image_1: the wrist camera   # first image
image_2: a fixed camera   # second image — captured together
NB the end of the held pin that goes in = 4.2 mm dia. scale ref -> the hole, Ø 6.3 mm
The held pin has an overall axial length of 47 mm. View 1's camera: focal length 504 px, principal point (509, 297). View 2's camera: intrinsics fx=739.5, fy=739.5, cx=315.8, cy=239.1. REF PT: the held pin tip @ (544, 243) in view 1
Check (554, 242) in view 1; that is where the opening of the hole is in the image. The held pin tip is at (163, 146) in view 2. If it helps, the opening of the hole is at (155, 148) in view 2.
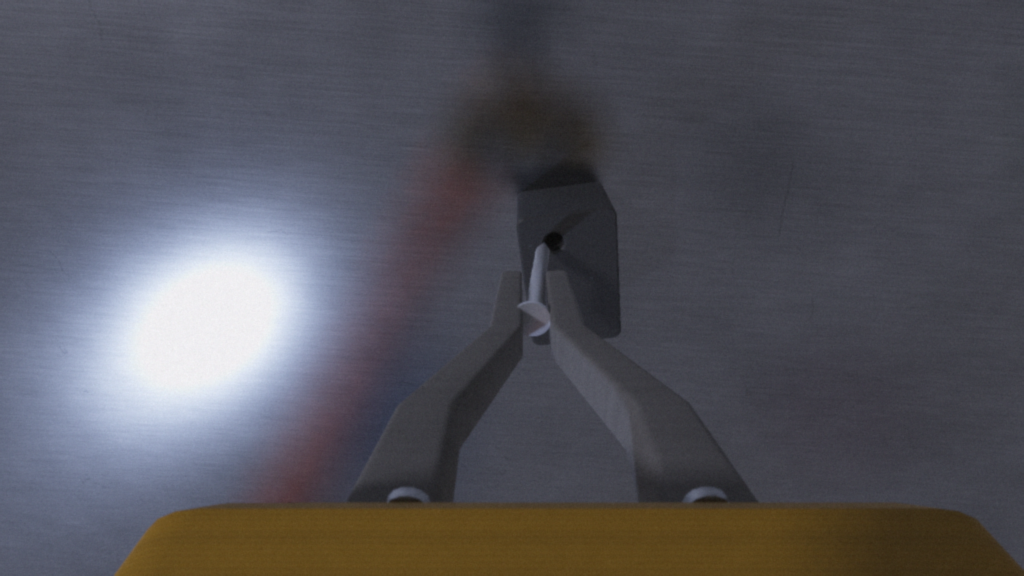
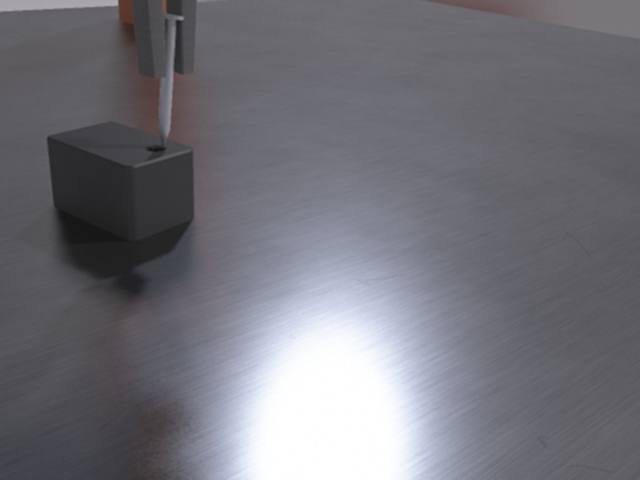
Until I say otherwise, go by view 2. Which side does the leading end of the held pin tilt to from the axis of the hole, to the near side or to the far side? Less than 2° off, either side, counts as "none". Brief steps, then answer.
If it were straight, the held pin would be seen about 72° from end-on
It's seen about 76° from end-on
Its rear end leans 76 - 72 = 4° to the far side, so its leading end points to the near side
=> near side

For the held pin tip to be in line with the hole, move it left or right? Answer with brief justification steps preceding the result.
Leading end at (163, 146), hole at (155, 148)
Gap along the axis ≈ 0.2 mm
Pushed straight in, it lands at (163, 146)
Its miss has a component of 7.4 px right
Scale that way ≈ 2.79 px/mm
Offset = 7.4 / 2.79 = 2.7 mm
=> left

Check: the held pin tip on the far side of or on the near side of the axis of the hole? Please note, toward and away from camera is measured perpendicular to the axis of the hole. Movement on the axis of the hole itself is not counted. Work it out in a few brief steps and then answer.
View 2: leading end at (163, 146), hole at (155, 148)
View 1: leading end at (544, 243), hole at (554, 242)
Let g be the gap along the axis, d the offset away from view 2's camera, and s the offset to the right in view 2
s ≈ 2.7 mm
In view 2 it looks 0.8 mm out along the axis: 0.95 g + 0.31 d = 0.8
In view 1 it looks -3.3 mm across the axis (right is positive): -0.7 d - 0.72 s = -3.3
Solving: g = 0.2 mm, d = 1.9 mm
=> far side

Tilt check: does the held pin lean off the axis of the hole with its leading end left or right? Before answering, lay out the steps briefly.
Leading end at (163, 146)
30 mm back along its center line: (167, 63)
If it were straight, that would be at (160, 64)
The difference has a component of 7.6 px right
At about 2.9 px/mm, that's 7.6 / 2.9 = 2.6 mm
Its rear end leans asin(2.6 / 30) = 5° that way, so its leading end points left
=> left

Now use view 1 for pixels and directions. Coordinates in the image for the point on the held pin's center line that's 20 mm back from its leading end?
(539, 270)

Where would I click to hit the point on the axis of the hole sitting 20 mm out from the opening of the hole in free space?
(558, 269)

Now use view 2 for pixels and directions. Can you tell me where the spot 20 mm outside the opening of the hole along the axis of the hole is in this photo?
(153, 94)

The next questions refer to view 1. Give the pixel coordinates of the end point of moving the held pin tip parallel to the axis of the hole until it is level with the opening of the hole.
(544, 243)
